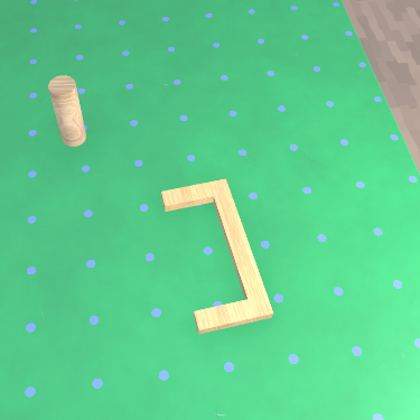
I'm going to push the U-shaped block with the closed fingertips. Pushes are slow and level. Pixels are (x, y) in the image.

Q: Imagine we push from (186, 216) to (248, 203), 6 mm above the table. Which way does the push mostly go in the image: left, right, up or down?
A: right

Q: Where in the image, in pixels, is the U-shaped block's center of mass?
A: (224, 248)

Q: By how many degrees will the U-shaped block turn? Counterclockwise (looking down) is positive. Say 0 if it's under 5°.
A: -21
